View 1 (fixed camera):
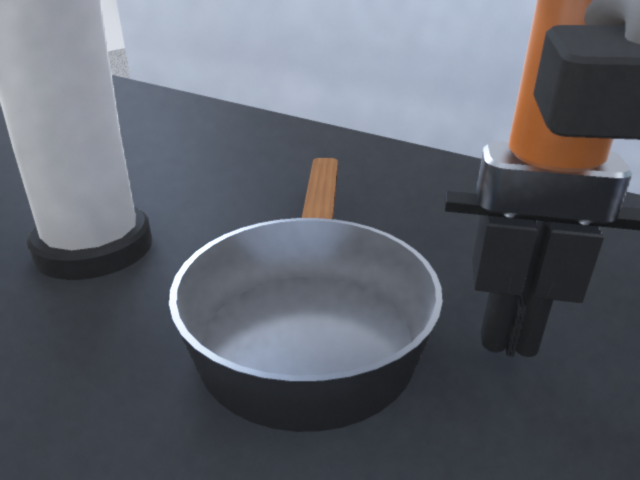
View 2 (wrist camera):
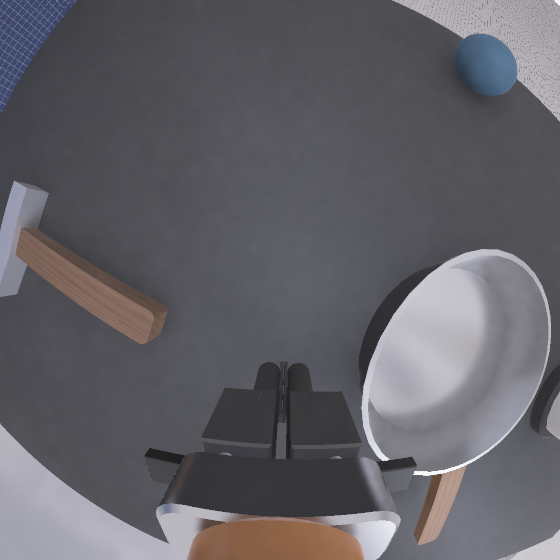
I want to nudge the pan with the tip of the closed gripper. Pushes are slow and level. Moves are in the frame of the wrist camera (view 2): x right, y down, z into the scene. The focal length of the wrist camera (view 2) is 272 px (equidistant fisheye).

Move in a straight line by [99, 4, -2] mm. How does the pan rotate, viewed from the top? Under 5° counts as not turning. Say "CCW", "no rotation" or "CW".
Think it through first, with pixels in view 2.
The push goes from [283, 377] to [427, 374].
In view 2, it goes mostly right.
The center of mass is at [452, 372].
The push's line passes through the center of mass.
Pushing right, through the center of mass, slides it with almost no turn.
Answer: no rotation
